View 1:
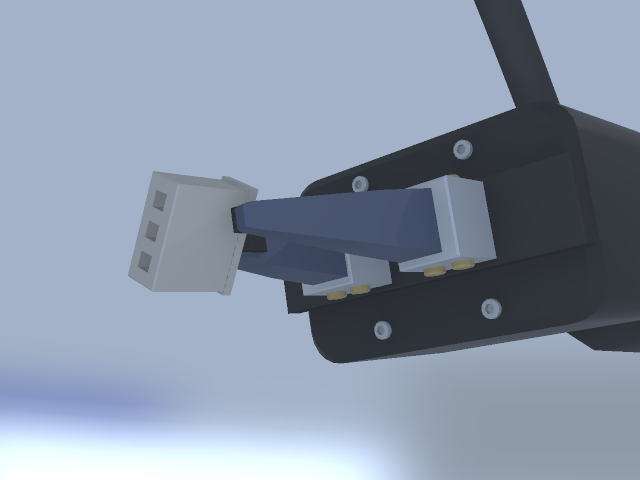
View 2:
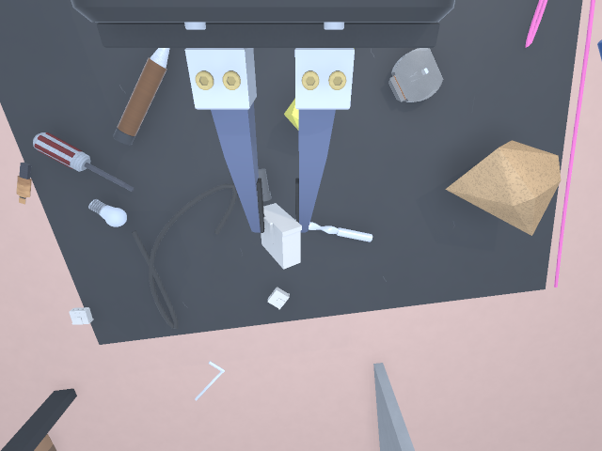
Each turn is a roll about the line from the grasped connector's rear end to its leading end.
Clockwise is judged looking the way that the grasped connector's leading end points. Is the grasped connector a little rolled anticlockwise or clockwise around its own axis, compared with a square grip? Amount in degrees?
anticlockwise, 32 deg
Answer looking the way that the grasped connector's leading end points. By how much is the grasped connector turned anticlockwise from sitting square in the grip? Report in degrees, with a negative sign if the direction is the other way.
+32
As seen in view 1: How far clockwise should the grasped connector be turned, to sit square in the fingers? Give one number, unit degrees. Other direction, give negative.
-32
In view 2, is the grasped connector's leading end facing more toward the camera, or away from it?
away
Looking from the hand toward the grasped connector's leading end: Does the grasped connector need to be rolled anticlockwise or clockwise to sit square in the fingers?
clockwise
